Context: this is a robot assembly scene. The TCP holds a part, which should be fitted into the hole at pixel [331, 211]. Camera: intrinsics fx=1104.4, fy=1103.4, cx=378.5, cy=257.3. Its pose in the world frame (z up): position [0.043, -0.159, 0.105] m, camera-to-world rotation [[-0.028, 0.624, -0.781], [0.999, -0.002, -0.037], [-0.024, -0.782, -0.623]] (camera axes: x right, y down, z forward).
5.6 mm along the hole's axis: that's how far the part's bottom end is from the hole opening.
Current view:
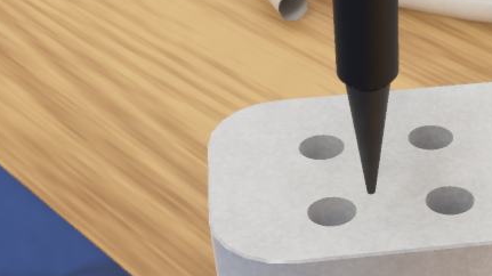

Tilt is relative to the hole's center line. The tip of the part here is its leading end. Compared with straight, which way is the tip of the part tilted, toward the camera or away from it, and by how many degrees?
Away from the camera, 8°
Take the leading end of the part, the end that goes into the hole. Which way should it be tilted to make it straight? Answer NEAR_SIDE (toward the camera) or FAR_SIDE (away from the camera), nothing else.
NEAR_SIDE
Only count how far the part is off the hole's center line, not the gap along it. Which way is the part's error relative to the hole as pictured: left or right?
Right
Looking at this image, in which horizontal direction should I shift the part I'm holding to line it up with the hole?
To the left.
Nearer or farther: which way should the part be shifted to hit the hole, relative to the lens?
Farther
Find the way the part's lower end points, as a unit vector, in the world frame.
[-0.14, -0.01, -0.99]
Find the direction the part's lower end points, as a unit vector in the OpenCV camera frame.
[0.02, 0.69, 0.73]
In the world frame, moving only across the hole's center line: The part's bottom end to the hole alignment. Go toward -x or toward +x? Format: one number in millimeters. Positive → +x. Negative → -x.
-3
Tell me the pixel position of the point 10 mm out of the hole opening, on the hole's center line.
(327, 147)
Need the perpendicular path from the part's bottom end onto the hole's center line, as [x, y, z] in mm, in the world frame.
[-3.4, -5.5, 0.0]
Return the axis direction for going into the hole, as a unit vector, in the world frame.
[0.00, 0.00, -1.00]
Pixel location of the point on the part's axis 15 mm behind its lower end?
(368, 97)
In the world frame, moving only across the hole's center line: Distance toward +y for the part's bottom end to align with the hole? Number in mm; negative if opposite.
-5
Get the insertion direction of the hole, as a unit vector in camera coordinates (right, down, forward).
[0.02, 0.78, 0.62]
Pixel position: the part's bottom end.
(371, 191)
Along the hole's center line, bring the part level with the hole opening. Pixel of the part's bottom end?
(372, 226)
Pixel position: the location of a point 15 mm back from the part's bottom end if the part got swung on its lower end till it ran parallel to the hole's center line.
(367, 87)
